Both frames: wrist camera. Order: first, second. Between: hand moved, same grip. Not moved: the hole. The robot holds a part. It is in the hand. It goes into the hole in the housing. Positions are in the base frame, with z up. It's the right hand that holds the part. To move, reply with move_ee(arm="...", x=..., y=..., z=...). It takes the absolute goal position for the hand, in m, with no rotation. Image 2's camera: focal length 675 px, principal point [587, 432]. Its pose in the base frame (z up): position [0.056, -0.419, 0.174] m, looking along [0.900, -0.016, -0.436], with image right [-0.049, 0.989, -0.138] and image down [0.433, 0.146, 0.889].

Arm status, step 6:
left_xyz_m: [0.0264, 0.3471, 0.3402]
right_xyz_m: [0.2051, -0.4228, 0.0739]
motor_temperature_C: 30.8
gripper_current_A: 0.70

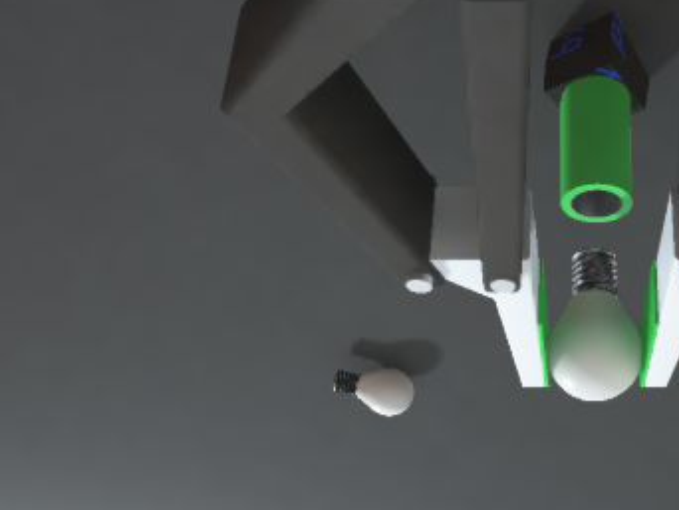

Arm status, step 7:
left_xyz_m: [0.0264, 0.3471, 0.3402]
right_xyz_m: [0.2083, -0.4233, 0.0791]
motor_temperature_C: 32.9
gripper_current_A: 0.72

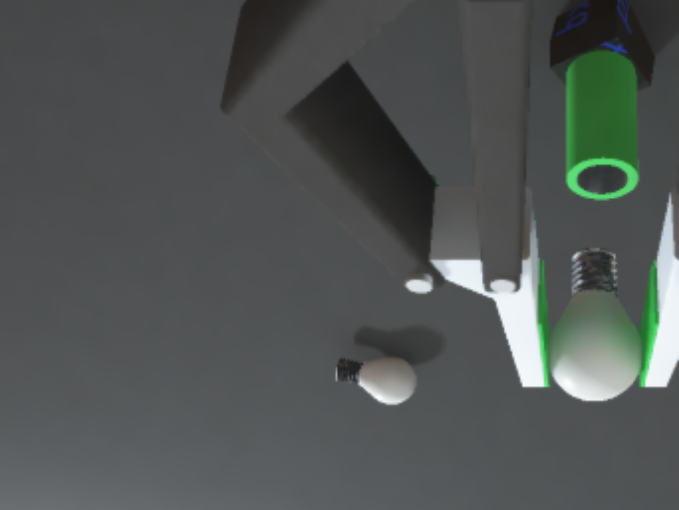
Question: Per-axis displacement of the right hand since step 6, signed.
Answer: [0.0032, -0.0005, 0.0052]
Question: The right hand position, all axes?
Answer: [0.2083, -0.4233, 0.0791]
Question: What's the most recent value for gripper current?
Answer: 0.72 A
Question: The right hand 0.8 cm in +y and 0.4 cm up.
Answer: move_ee(arm="right", x=0.2083, y=-0.4153, z=0.0831)
